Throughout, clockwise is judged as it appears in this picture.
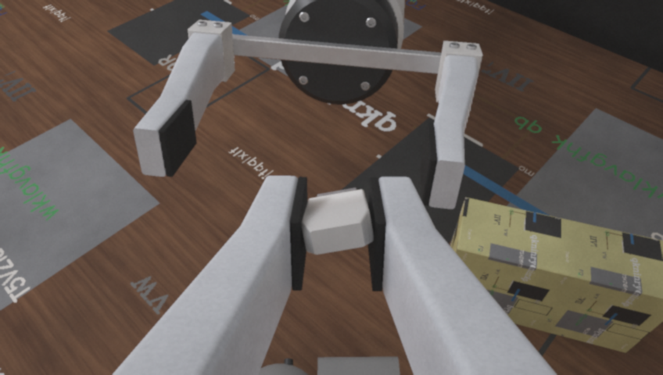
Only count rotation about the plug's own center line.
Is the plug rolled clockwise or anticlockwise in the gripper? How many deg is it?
anticlockwise, 11 degrees
